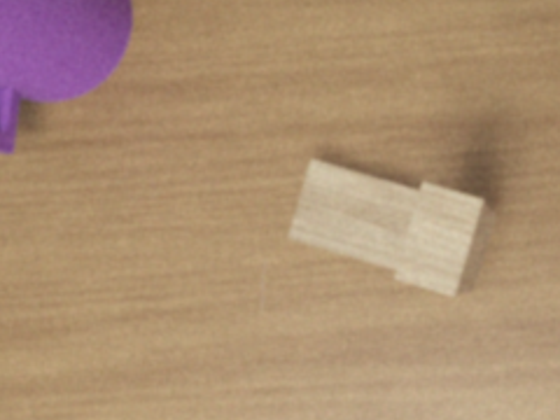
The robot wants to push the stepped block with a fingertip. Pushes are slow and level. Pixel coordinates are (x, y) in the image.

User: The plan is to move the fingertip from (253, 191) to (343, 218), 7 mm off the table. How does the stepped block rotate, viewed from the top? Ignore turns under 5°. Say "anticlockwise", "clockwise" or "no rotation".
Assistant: no rotation
